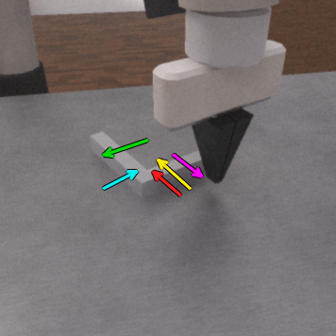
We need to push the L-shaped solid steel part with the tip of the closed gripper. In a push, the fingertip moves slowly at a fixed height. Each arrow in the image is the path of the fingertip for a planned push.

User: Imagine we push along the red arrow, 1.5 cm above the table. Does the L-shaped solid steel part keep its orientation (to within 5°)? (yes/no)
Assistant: yes
